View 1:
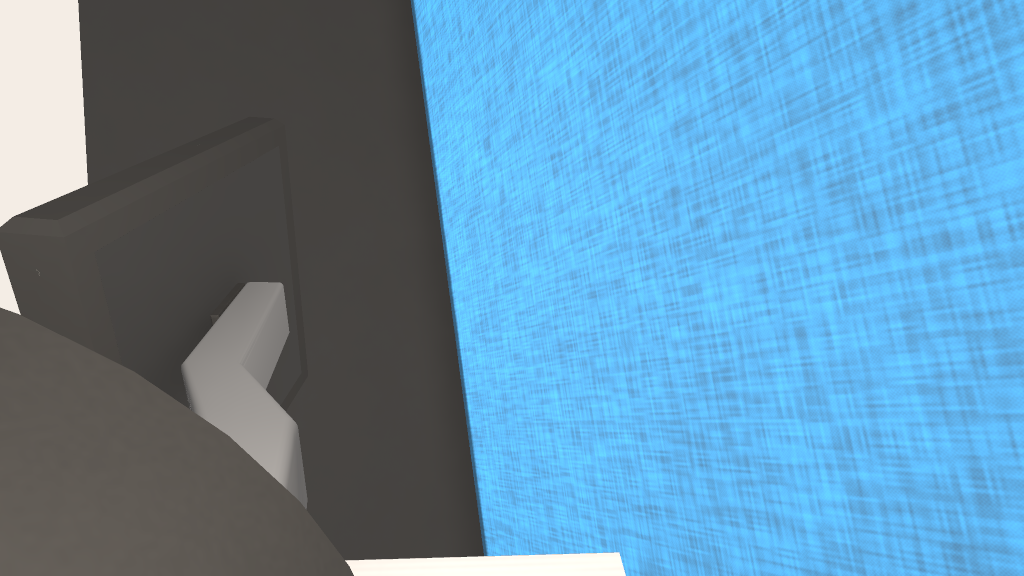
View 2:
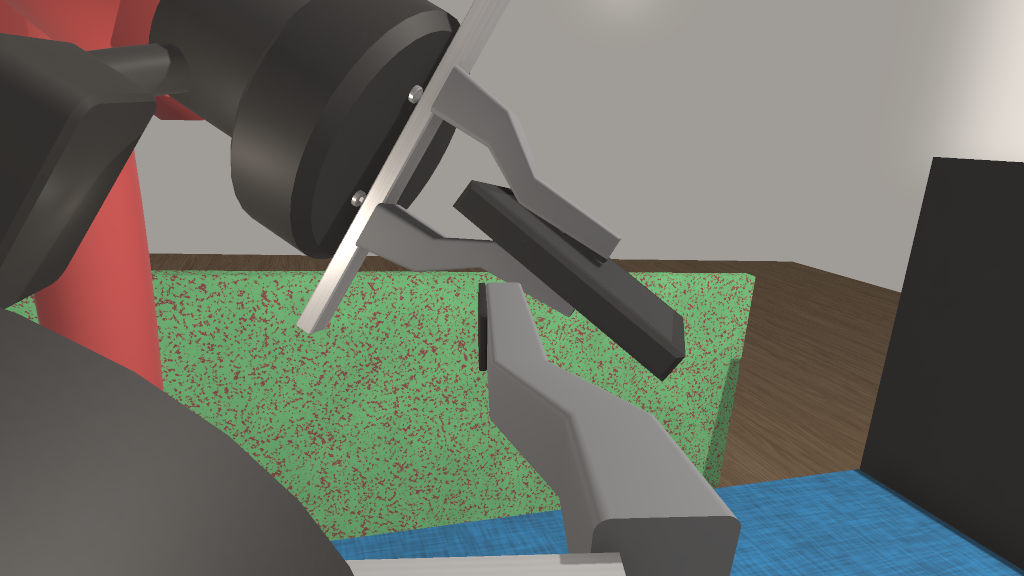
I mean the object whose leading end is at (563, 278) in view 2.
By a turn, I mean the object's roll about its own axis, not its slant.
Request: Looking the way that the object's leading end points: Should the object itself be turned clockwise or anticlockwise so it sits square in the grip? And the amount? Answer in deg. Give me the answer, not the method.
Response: clockwise, 7 degrees
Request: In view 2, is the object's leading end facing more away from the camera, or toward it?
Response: toward
